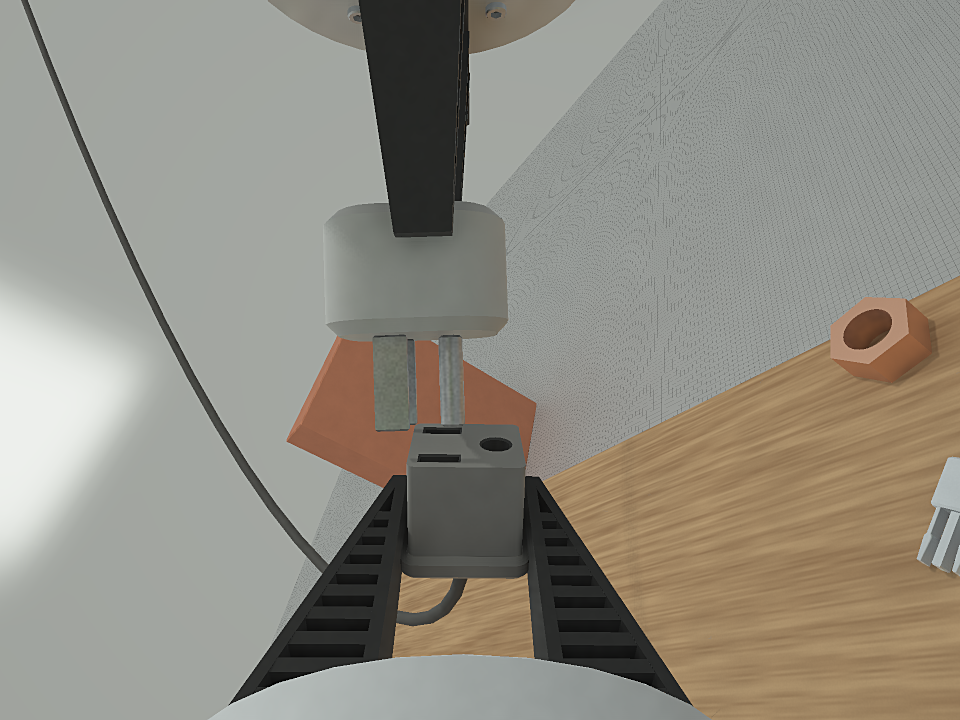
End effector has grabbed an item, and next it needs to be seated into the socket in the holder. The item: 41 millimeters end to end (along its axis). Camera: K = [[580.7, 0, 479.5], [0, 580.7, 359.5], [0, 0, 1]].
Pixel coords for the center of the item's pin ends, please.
[423, 427]

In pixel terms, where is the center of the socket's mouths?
[466, 443]

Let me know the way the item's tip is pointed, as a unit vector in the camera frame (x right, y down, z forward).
[0.03, 1.00, -0.03]

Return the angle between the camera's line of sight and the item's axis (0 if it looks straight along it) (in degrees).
85 degrees

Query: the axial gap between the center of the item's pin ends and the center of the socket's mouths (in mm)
3.5 mm

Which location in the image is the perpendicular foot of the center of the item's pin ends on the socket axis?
[466, 428]

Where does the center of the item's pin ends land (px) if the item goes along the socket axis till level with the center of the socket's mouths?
[423, 443]

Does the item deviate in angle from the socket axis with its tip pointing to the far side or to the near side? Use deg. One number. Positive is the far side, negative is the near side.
-19

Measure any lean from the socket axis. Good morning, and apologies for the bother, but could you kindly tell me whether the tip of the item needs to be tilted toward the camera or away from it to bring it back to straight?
Away

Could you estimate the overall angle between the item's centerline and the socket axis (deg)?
19 degrees
